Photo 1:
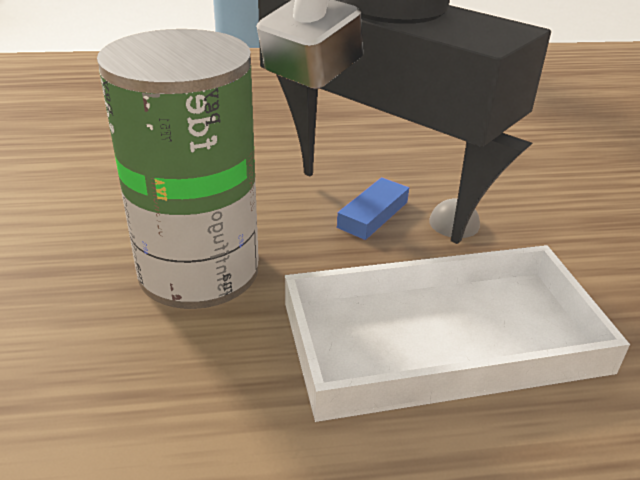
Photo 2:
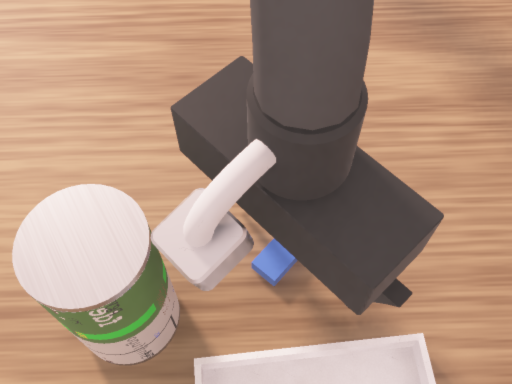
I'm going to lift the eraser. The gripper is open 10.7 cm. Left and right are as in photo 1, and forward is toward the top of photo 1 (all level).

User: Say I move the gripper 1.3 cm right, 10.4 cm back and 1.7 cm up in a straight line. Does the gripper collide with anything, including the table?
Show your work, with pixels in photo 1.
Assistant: Path of the gripper's tip: (376, 205) to (423, 296)
Height above the table: 0.8 cm to 2.5 cm
After 2.2 cm, a finger hits the tray at (475, 253).
Answer: Yes
